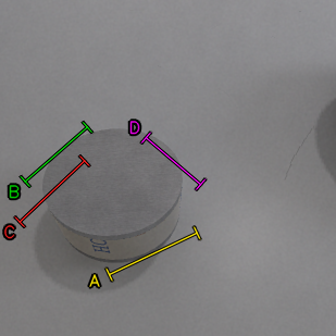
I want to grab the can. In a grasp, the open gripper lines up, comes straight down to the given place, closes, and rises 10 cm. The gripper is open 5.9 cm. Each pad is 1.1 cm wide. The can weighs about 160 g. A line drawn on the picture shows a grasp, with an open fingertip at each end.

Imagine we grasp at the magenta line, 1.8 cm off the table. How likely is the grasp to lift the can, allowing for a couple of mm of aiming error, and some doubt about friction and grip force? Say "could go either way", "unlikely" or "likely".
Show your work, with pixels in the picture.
Open fingertips: (146, 137) and (200, 184)
Way in: clear.
The fingers overlap it by 1.7 cm from their tips.
They meet a corner or a slope.
That's too steep for friction to hold.
Answer: unlikely
